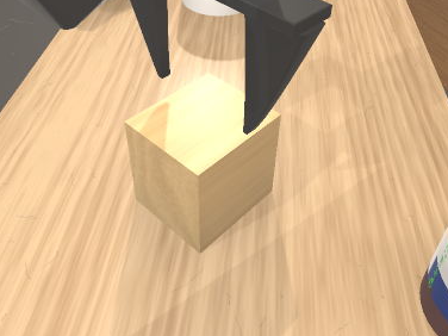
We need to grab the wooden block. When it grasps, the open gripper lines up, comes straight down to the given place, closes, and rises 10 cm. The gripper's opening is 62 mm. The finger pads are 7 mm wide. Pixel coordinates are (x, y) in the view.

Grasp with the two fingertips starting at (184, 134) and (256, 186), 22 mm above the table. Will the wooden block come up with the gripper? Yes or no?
Yes
